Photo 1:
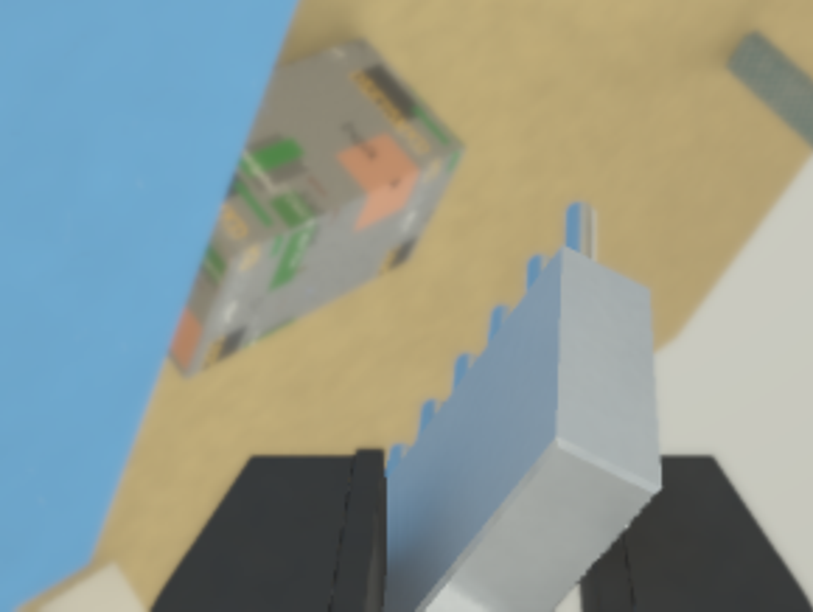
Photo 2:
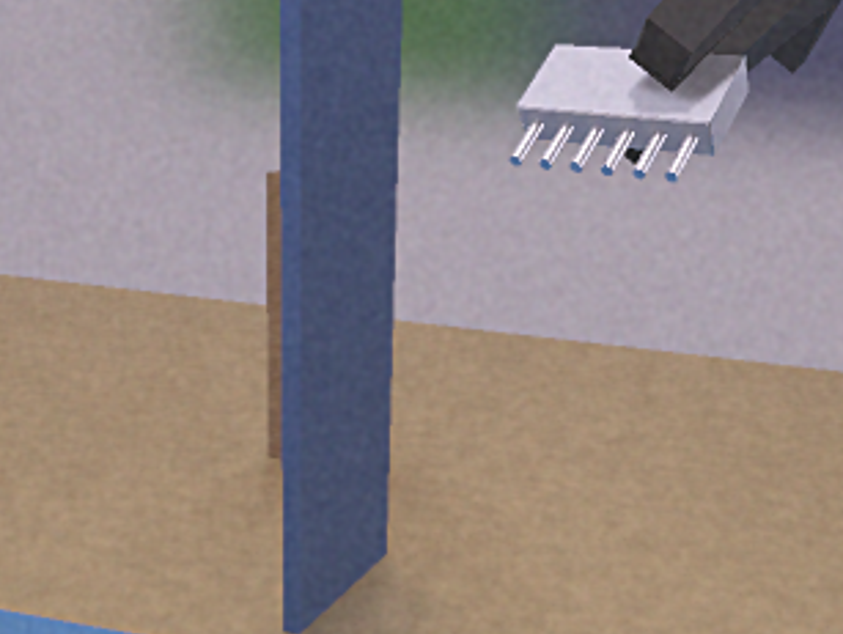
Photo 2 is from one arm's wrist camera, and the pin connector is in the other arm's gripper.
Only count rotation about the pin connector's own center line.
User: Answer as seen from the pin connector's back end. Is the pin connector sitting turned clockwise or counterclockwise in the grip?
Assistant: Clockwise
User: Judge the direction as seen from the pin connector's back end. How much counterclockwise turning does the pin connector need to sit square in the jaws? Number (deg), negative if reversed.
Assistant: 29
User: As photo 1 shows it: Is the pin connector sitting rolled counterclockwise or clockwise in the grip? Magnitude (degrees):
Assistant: 29° clockwise
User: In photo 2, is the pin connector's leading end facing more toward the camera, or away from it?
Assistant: Toward
